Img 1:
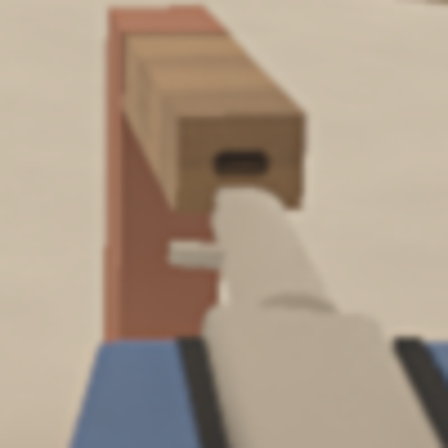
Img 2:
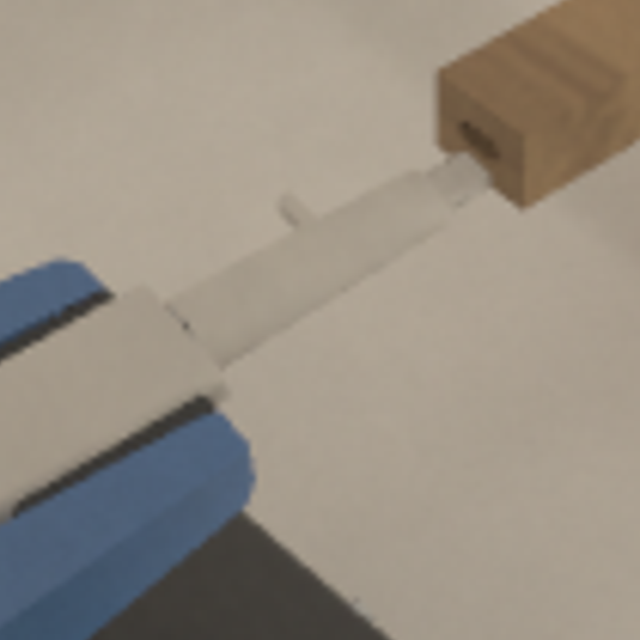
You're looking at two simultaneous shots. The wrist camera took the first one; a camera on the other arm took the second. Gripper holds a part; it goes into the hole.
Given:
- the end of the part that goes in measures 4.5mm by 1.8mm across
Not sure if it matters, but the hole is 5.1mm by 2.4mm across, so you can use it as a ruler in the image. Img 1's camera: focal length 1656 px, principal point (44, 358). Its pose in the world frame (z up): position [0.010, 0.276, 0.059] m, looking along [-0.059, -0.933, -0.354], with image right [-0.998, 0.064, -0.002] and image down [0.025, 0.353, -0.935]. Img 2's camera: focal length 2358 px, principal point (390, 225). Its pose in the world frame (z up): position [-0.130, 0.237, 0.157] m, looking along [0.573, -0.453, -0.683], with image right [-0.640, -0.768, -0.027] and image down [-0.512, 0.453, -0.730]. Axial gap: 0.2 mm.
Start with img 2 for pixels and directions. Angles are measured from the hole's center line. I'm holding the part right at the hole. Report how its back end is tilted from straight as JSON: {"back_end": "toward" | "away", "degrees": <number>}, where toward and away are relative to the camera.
{"back_end": "away", "degrees": 4.6}

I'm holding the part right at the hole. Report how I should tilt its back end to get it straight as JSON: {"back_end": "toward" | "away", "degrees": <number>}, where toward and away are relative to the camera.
{"back_end": "toward", "degrees": 4.6}

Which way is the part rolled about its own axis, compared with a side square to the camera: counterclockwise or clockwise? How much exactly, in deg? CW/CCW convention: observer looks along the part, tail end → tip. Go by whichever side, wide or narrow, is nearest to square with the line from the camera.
Hard to tell from this view: somewhere between 19.0° counterclockwise and 74.0° counterclockwise. I'd look again from closer, or from another side.

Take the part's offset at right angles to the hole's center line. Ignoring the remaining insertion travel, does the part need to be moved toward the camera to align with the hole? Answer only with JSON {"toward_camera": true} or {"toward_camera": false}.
{"toward_camera": true}

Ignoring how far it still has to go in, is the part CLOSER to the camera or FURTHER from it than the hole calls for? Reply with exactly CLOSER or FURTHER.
FURTHER

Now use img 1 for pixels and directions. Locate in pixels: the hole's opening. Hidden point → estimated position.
(241, 164)

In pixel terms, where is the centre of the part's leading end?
(241, 198)

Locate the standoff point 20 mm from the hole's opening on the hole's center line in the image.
(287, 228)

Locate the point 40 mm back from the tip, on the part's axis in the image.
(313, 395)

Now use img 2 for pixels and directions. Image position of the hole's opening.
(478, 141)

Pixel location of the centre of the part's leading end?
(477, 169)

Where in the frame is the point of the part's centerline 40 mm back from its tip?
(84, 398)

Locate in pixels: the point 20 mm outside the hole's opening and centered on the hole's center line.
(294, 248)

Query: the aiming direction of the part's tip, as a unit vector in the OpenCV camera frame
[0.80, -0.47, 0.38]

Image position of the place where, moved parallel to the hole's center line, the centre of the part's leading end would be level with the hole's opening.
(479, 168)

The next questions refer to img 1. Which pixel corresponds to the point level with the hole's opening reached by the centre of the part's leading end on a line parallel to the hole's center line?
(240, 197)

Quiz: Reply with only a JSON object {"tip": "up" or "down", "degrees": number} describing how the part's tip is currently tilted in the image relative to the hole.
{"tip": "up", "degrees": 3.4}

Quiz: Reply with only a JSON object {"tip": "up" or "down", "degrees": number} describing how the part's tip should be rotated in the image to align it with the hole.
{"tip": "down", "degrees": 3.4}
